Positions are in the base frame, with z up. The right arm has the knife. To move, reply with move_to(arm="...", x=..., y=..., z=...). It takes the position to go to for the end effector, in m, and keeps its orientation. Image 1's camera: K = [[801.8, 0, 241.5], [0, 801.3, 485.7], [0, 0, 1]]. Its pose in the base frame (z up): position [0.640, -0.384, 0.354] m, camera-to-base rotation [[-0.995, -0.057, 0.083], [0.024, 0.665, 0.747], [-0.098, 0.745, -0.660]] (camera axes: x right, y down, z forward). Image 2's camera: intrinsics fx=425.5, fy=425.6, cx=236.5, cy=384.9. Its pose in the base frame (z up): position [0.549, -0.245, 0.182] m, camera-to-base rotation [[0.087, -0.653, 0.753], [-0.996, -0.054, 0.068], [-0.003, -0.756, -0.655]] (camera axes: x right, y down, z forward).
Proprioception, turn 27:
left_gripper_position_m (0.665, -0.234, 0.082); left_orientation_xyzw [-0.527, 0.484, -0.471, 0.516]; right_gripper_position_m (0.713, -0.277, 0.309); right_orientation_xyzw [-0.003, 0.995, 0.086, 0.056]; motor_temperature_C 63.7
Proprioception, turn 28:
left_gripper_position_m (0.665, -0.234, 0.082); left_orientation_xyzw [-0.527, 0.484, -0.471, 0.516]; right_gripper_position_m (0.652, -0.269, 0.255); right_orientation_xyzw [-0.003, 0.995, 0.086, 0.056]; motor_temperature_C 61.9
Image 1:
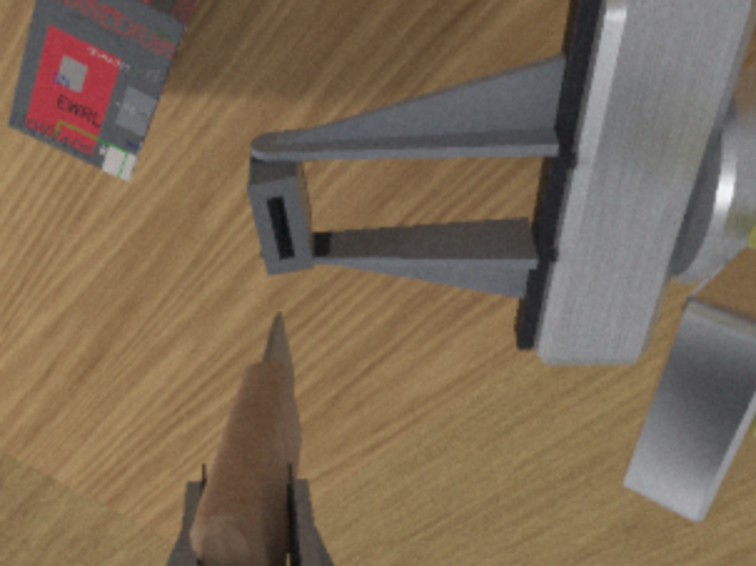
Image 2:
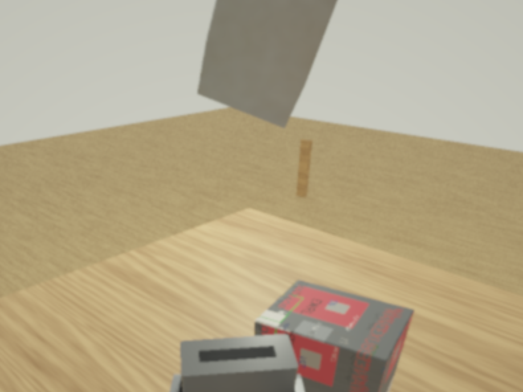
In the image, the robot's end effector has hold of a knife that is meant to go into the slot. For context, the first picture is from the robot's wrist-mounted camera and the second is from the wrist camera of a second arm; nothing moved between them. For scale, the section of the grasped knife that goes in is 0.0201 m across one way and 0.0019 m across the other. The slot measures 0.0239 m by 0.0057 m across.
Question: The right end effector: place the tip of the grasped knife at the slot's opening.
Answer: move_to(arm="right", x=0.658, y=-0.267, z=0.190)
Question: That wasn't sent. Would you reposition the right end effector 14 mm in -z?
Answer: move_to(arm="right", x=0.652, y=-0.269, z=0.241)
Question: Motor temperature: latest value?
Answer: 61.9 C
